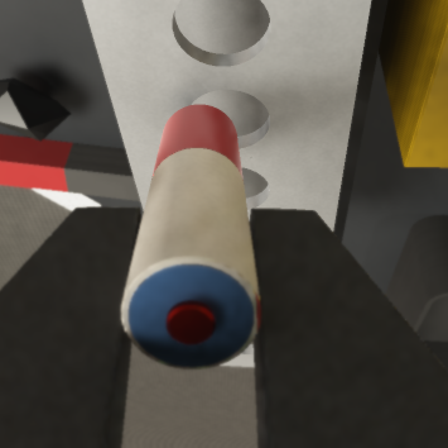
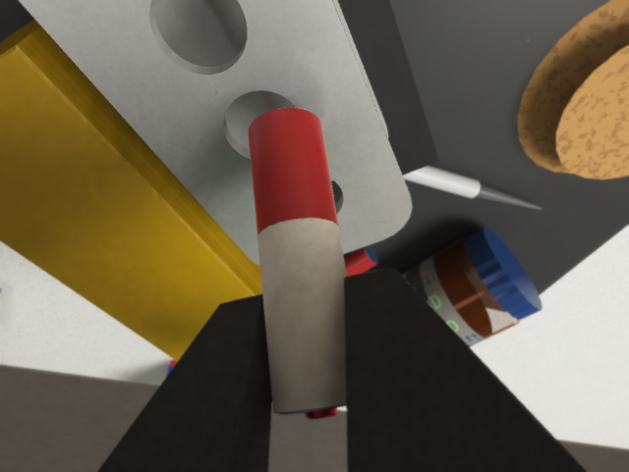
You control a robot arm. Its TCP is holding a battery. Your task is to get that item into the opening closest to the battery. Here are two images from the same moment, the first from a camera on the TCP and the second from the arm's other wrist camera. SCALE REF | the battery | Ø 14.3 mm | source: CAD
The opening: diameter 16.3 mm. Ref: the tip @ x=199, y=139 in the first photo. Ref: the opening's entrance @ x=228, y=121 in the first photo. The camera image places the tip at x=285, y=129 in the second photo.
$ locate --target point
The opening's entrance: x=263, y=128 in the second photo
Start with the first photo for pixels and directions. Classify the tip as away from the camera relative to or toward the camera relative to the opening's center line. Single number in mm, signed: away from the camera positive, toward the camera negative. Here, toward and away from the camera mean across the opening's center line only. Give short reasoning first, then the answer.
The first photo: tip at x=199, y=139, opening at x=228, y=121
The second photo: tip at x=285, y=129, opening at x=263, y=128
Let g be the gap along the axis, d the offset away from the first photo's camera, and s the offset to the right in the first photo
s ≈ -5.1 mm
In the first photo it looks 3.9 mm out along the axis: 0.71 g + 0.71 d + 0.02 s = 3.9
In the second photo it looks -0.3 mm out along the axis: 0.5 g - 0.78 d + 0.38 s = -0.3
Solving: g = 4.7 mm, d = 0.9 mm
Answer: +0.9
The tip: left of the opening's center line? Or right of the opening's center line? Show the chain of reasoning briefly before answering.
Tip at x=199, y=139, opening at x=228, y=121
Gap along the axis ≈ 4.8 mm
Pushed straight in, it lands at x=202, y=121
Its miss has a component of 26.0 px left
Scale that way ≈ 5.13 px/mm
Offset = 26.0 / 5.13 = 5.1 mm
Answer: Left
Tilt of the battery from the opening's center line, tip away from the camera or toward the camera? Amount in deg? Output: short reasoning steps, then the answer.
If it were straight, the battery would be seen about 47° from end-on
It's seen about 21° from end-on
Its back end leans 47 - 21 = 26° toward the camera, so its tip points away from the camera
Answer: Away, 26°
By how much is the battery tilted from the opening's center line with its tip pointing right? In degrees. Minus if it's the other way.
-2
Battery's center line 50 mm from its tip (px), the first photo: x=191, y=318
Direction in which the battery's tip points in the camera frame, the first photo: [0.01, -0.37, 0.93]
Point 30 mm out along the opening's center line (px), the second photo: x=255, y=229
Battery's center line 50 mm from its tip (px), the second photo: x=320, y=407
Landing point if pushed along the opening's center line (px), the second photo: x=285, y=117
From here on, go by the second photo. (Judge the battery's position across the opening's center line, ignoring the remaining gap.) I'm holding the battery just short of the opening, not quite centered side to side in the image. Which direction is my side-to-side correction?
Leftward.
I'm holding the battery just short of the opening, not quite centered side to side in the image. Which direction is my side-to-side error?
Rightward.
